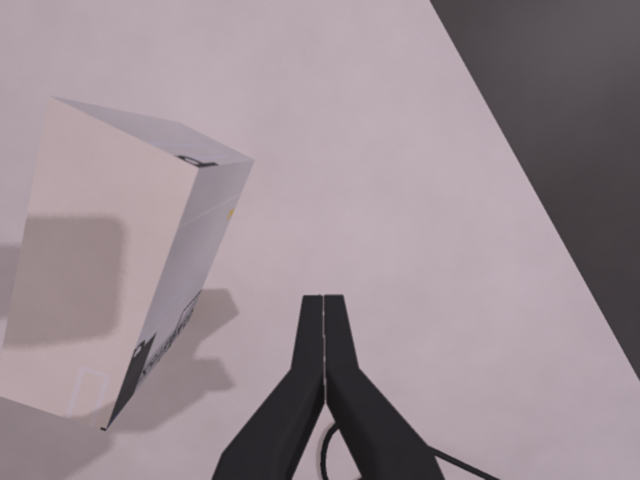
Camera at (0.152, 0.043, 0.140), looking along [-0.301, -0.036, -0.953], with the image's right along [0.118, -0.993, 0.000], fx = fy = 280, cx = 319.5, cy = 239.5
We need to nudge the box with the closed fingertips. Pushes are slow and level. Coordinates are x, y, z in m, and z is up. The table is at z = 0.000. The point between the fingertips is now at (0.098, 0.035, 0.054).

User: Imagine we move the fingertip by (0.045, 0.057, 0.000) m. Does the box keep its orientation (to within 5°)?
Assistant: No.

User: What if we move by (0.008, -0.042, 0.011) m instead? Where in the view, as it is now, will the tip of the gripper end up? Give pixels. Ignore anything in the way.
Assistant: (459, 326)

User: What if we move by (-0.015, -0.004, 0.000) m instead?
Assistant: (329, 350)
